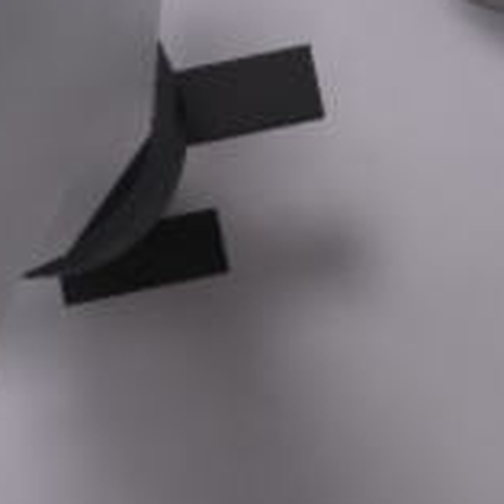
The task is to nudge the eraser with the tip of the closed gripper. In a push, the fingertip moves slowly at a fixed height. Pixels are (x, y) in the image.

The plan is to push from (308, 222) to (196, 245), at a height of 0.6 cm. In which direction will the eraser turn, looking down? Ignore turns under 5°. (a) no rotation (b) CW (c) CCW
a
